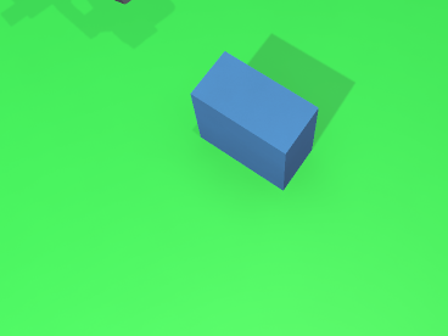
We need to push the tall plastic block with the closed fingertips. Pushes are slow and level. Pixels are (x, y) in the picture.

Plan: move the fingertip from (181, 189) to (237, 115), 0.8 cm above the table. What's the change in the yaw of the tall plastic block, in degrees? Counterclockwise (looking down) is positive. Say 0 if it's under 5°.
-57
